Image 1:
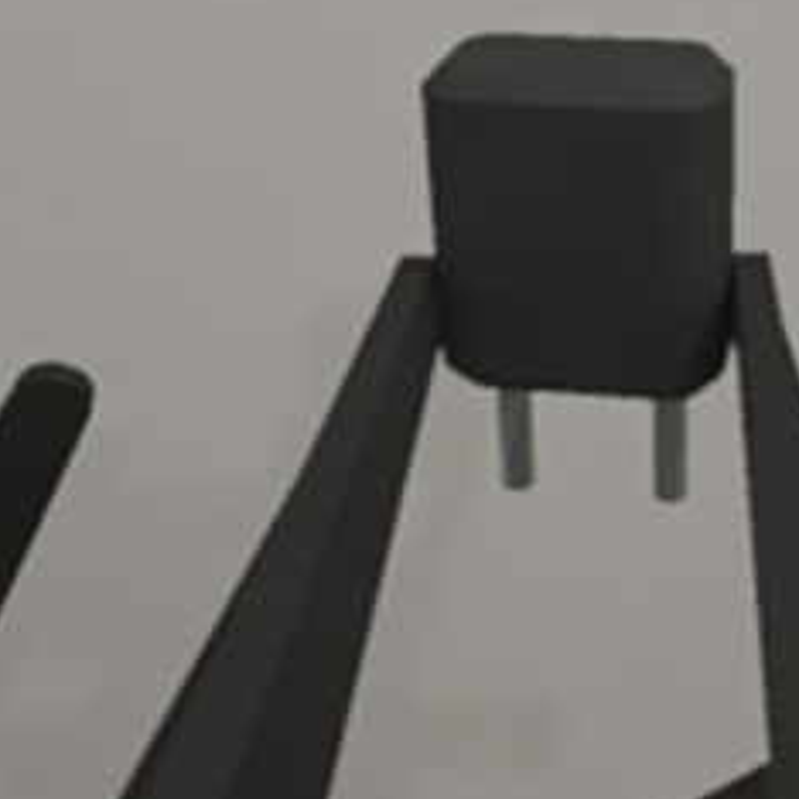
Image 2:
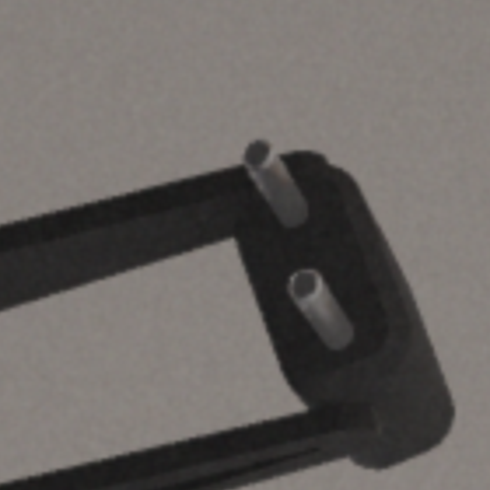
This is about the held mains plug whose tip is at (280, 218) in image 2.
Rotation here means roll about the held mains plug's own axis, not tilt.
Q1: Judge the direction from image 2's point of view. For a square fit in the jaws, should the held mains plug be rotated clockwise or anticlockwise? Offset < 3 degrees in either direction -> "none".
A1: Clockwise
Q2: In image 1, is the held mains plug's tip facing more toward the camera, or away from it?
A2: Away
